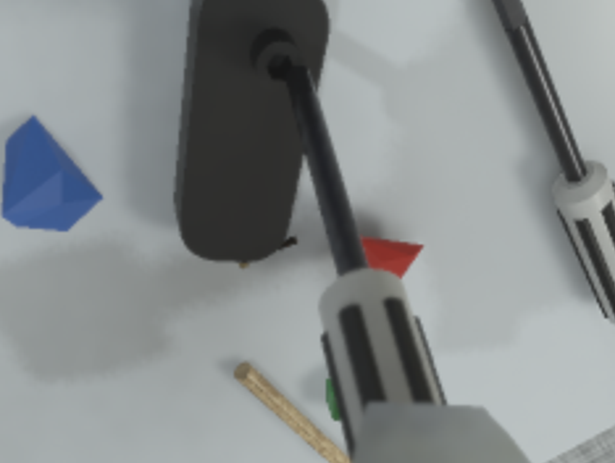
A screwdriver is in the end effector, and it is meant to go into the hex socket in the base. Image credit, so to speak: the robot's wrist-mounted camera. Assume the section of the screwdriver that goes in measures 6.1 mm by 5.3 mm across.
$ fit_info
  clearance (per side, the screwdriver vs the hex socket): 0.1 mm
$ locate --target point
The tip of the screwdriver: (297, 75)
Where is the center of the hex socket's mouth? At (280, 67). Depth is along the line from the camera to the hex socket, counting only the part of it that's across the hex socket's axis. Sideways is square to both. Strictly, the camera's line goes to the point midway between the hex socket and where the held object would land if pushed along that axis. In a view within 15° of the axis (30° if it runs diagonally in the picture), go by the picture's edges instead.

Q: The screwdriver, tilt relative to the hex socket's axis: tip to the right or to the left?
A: Right

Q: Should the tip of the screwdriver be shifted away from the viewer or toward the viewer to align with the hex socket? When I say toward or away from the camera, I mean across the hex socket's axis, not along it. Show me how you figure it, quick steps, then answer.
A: Tip at (297, 75), hex socket at (280, 67)
Gap along the axis ≈ 3.0 mm
Pushed straight in, it lands at (295, 69)
Its miss has a component of 9.7 px away from the viewer
Scale that way ≈ 4.44 px/mm
Offset = 9.7 / 4.44 = 2.2 mm
Answer: Toward

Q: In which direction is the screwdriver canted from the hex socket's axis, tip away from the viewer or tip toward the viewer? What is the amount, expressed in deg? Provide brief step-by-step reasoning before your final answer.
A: If it were straight, the screwdriver would be seen about 26° from end-on
It's seen about 36° from end-on
Its tail end leans 36 - 26 = 10° away from the viewer, so its tip points toward the viewer
Answer: 10 degrees toward
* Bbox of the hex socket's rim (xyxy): [266, 53, 293, 81]
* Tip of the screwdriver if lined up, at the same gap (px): (282, 73)
